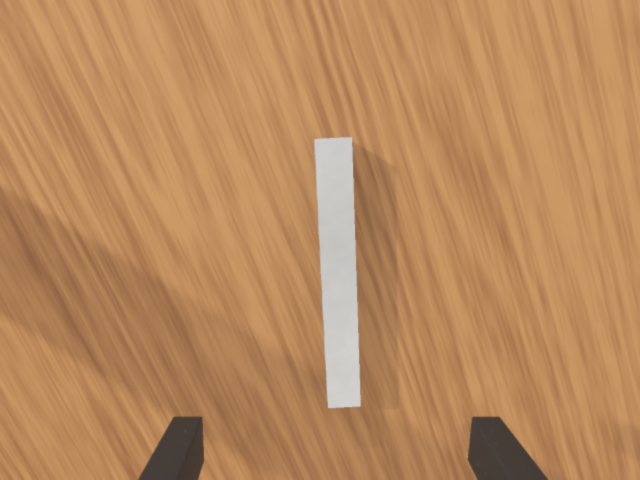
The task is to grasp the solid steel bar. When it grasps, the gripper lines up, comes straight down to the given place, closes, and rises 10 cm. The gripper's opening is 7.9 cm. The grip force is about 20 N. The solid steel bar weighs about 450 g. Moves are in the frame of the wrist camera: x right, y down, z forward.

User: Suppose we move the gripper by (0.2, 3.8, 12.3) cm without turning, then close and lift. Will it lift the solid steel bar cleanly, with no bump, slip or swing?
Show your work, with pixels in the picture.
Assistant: Open fingertips: (264, 409) and (401, 409)
Their height above the table: 0.6 cm
Way in: clear.
Between the pads: nothing. They close 0.5 cm to the side of it.
Answer: No.

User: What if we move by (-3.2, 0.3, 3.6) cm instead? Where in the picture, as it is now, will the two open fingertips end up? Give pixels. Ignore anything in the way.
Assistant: (144, 404) and (354, 404)

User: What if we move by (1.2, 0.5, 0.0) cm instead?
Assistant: (244, 457) and (510, 456)

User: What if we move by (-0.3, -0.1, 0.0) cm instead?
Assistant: (194, 435) and (460, 435)

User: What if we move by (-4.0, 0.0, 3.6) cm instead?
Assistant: (121, 396) and (331, 396)
